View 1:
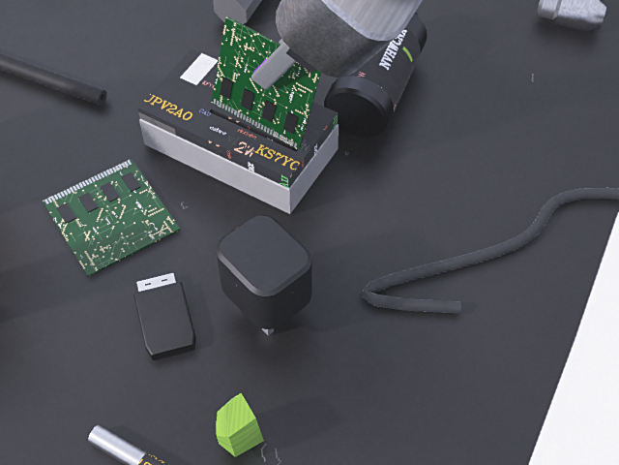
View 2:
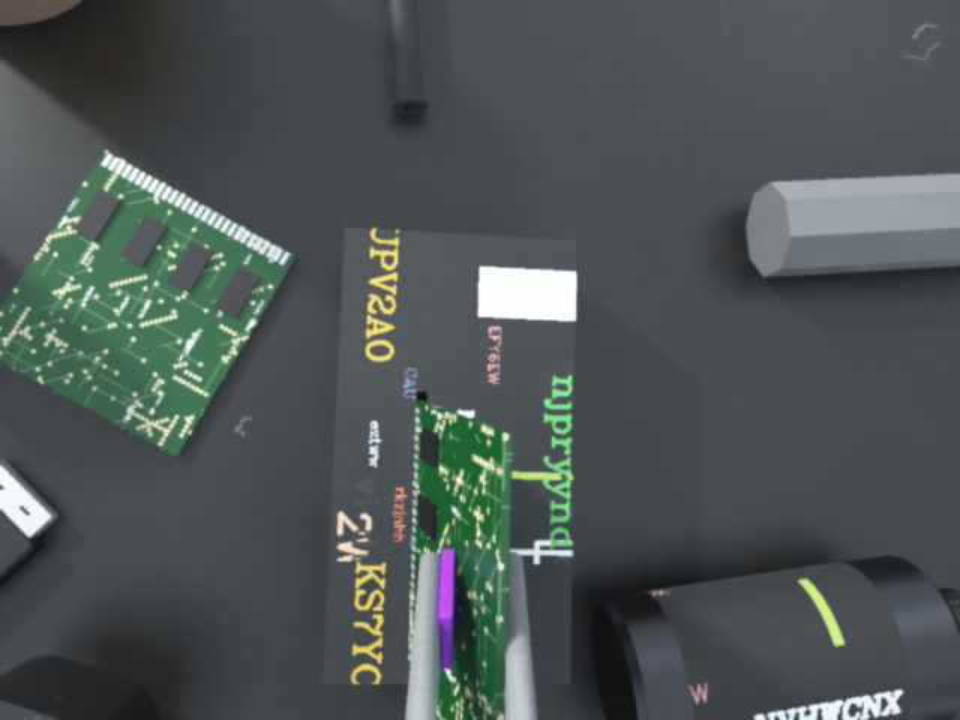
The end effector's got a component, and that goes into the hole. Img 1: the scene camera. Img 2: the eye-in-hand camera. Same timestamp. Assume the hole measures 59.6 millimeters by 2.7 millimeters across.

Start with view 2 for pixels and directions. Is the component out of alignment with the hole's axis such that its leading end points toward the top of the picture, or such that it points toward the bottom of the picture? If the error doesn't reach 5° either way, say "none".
up
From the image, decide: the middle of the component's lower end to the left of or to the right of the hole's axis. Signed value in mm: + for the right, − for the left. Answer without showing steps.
-0.7
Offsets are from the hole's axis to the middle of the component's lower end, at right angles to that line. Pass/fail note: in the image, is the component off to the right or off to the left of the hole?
Off to the left
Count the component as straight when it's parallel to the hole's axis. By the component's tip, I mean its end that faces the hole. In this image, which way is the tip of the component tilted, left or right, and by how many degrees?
Left, 10 degrees
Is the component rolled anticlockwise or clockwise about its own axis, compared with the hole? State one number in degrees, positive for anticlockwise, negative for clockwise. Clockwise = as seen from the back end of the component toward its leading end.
1
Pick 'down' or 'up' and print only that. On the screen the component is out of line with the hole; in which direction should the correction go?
up
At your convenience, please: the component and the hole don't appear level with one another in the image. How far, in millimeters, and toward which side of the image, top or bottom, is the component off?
Toward the bottom, 2.0 mm
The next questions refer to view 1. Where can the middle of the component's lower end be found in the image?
(255, 125)
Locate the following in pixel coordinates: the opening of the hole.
(253, 130)
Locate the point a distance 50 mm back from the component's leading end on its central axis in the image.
(270, 58)
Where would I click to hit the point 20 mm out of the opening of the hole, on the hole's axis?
(251, 106)
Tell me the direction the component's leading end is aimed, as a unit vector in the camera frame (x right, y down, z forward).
[-0.20, 0.62, 0.76]
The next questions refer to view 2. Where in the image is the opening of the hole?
(417, 521)
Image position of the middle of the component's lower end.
(415, 533)
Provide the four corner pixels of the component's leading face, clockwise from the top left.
(415, 404), (422, 404), (415, 660), (407, 661)
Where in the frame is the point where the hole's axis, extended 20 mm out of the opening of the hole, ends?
(421, 529)
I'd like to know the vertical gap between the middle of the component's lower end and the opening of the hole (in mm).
6.1 mm
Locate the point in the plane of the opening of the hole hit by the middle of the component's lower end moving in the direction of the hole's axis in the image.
(414, 530)
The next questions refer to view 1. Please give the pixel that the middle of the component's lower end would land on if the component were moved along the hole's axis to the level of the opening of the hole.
(255, 132)
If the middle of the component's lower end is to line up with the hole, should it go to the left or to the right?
left
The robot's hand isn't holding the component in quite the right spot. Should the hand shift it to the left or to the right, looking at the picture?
It should shift it to the left.
